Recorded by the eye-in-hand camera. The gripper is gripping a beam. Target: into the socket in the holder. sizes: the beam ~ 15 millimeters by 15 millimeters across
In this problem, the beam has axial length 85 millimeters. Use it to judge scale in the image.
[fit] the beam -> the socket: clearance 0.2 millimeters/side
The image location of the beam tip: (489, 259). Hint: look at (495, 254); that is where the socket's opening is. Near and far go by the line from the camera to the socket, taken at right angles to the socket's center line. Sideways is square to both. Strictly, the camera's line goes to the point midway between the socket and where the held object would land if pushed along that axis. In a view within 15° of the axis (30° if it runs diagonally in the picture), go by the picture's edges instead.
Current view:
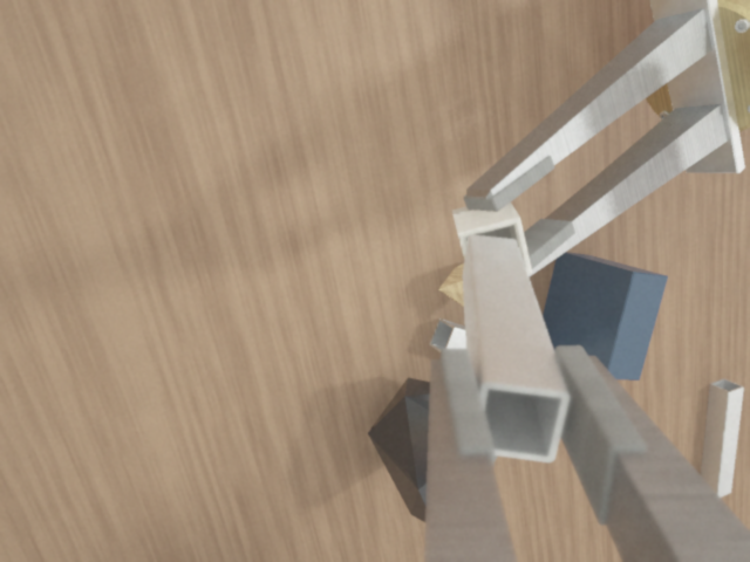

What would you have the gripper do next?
Tilt the beam's tail end 3.3° right, pivoting on its tip. Roll it 21.0° counterclockwise, as seen from its tail end. Shift the beam 2.5 mm right. Then push it straight in.
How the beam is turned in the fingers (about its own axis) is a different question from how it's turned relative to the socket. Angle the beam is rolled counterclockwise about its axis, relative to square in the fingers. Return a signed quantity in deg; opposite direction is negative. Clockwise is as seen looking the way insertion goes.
-6.0
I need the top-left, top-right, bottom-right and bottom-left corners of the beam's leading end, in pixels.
(468, 234), (517, 239), (509, 284), (462, 279)
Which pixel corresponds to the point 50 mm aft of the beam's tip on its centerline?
(502, 332)
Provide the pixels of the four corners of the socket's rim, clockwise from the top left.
(465, 238), (514, 225), (524, 269), (477, 281)
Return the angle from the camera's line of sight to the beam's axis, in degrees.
20.1°
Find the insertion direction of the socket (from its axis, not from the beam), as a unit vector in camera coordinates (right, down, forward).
[0.06, -0.38, 0.92]
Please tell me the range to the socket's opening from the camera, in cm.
18.6 cm
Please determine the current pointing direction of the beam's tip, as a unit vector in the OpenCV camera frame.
[0.12, -0.37, 0.92]
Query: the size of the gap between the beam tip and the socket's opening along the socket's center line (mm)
2.7 mm
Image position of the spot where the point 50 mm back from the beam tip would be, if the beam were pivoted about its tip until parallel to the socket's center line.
(516, 334)
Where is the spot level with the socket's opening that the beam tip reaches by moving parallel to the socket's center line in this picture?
(488, 256)
